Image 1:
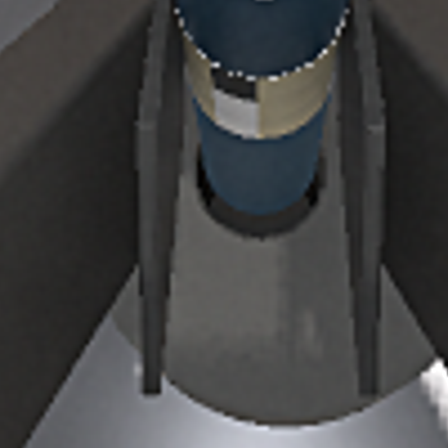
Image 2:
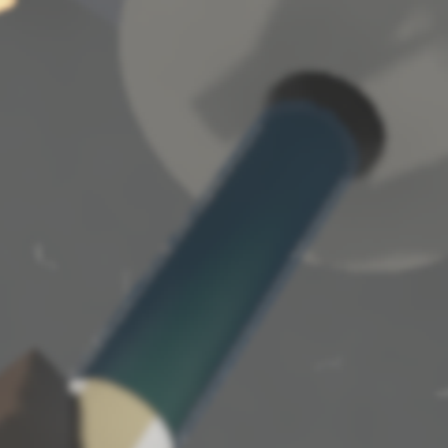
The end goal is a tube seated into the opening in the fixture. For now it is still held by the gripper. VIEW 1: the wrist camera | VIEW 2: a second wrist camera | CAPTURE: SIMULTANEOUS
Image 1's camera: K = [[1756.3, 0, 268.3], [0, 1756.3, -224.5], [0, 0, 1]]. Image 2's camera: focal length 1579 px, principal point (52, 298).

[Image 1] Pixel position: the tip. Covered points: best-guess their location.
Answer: (260, 158)

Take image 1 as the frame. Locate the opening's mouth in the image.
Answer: (259, 171)

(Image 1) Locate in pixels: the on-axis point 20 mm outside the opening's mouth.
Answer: (259, 143)

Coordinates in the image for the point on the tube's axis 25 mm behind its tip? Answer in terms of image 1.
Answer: (260, 120)

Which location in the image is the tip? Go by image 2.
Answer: (307, 143)

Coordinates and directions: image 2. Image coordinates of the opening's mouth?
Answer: (323, 127)

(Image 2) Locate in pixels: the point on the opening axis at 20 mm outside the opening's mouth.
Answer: (260, 220)

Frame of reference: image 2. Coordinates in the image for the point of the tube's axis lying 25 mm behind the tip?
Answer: (225, 264)

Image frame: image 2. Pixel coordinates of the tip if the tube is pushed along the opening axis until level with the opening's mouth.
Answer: (316, 130)

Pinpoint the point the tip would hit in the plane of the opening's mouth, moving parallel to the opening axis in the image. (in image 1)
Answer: (260, 161)

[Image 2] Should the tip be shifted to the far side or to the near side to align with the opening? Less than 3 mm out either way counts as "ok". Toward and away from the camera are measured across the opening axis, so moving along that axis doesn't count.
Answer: ok

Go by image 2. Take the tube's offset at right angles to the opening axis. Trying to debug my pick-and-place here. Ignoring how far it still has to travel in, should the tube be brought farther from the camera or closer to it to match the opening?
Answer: Closer

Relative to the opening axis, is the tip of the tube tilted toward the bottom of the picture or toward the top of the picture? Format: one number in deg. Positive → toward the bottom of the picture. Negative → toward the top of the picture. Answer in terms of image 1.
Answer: 0

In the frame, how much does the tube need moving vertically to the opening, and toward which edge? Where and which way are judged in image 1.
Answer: 1 mm, toward the bottom edge

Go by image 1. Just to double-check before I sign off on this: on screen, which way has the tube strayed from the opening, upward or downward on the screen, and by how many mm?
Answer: Upward, 1 mm
